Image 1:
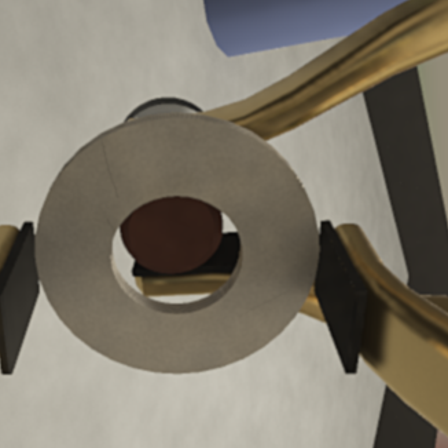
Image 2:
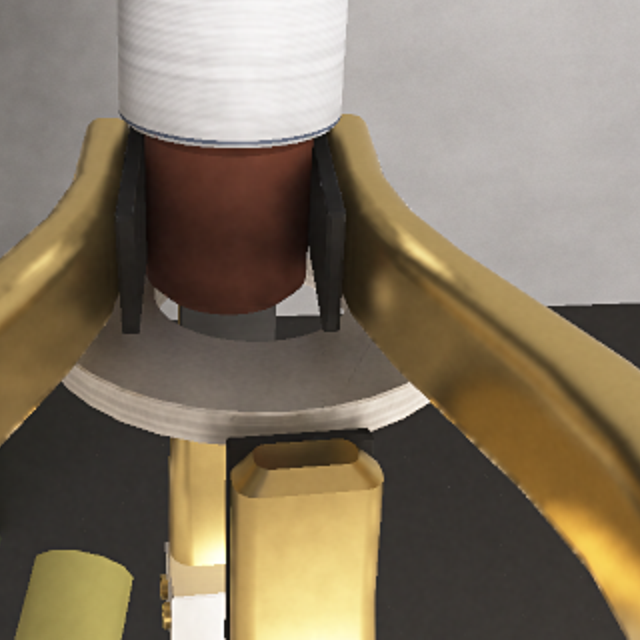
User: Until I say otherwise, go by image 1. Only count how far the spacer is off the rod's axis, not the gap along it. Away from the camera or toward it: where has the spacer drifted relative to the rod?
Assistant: Away from it
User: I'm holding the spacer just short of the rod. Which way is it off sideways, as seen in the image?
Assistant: Right.
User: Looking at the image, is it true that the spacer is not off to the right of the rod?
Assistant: No
